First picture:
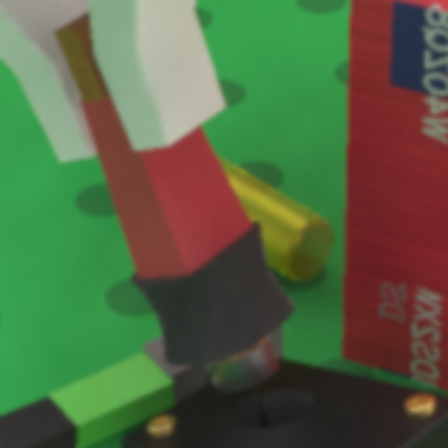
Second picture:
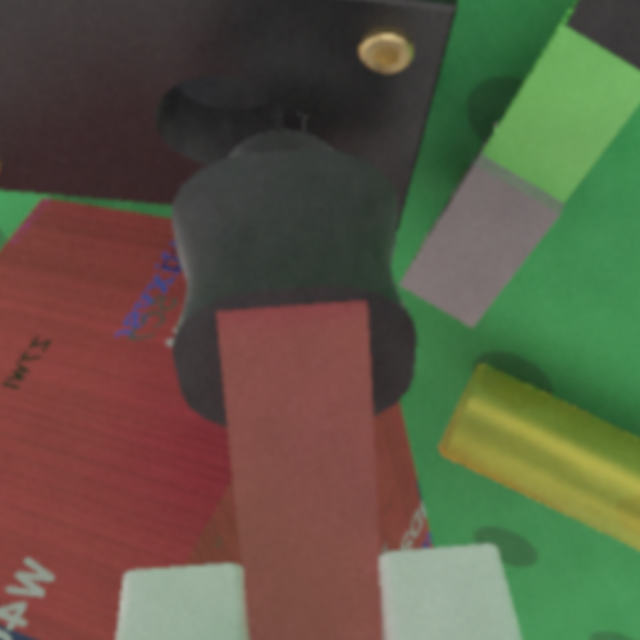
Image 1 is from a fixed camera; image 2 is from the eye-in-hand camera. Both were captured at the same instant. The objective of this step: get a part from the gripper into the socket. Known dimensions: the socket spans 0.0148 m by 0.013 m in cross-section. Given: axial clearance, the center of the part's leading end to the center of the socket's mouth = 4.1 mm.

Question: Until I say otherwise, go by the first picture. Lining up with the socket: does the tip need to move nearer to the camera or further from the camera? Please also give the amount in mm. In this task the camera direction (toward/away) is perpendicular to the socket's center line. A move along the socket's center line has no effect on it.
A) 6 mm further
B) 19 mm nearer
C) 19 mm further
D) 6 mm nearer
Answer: D

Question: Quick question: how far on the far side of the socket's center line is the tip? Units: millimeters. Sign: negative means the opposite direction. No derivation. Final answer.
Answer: 6

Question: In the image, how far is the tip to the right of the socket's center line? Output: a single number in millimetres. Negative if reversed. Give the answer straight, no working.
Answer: -3

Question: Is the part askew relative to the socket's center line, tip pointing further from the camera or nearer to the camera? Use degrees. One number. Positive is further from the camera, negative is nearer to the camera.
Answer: -5

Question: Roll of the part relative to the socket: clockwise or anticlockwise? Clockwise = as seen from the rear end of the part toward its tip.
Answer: Anticlockwise

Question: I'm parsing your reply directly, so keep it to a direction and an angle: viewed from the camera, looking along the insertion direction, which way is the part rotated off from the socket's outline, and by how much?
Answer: counterclockwise 8°
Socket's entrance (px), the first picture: (275, 408)
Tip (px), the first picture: (248, 376)
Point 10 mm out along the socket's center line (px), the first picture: (258, 354)
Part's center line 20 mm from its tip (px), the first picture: (203, 269)
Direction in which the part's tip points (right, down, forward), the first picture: [0.38, 0.91, 0.17]
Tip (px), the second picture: (281, 168)
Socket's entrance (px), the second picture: (220, 122)
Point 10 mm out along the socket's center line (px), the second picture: (208, 198)
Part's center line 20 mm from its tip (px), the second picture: (293, 334)
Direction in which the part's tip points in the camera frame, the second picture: [-0.06, -0.87, 0.48]
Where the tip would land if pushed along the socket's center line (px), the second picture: (284, 138)
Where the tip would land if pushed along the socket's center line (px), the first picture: (254, 397)

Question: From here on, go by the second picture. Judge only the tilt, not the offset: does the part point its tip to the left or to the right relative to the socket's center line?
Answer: Left

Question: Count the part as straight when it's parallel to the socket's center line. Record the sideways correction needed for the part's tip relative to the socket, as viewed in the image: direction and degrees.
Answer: Right, 7°
